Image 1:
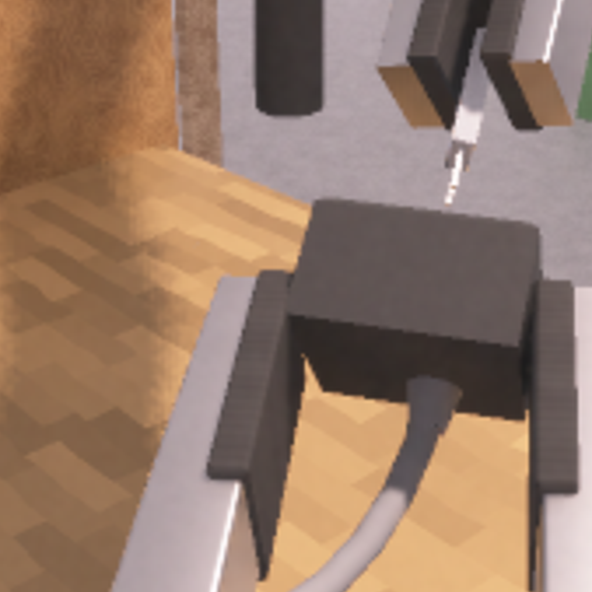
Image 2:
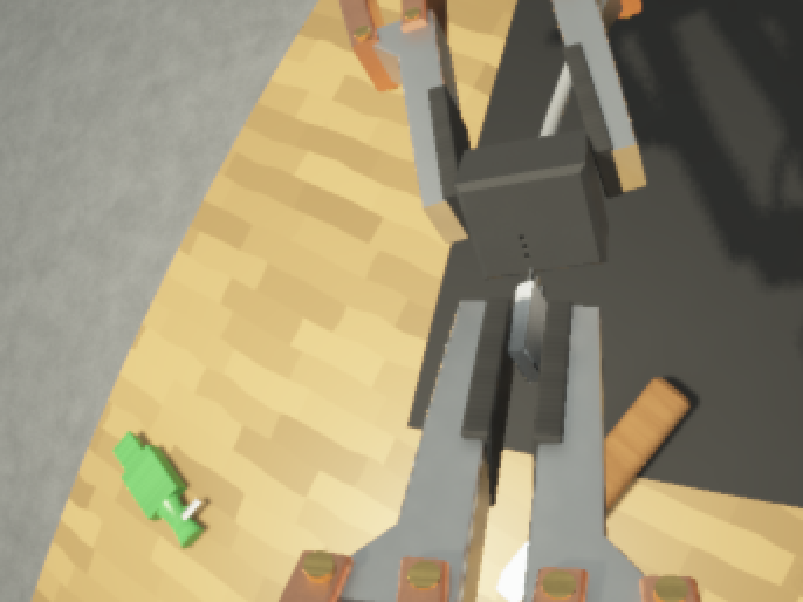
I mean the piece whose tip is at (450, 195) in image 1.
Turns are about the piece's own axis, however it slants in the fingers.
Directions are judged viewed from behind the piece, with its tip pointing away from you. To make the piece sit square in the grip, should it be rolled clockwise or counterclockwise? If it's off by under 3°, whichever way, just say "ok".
Clockwise

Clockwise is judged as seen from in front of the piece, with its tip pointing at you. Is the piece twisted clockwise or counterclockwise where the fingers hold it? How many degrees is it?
26° clockwise

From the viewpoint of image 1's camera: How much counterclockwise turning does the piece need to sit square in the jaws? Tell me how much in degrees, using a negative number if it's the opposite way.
26

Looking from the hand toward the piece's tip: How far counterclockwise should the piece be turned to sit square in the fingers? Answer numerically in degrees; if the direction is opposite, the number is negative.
-26
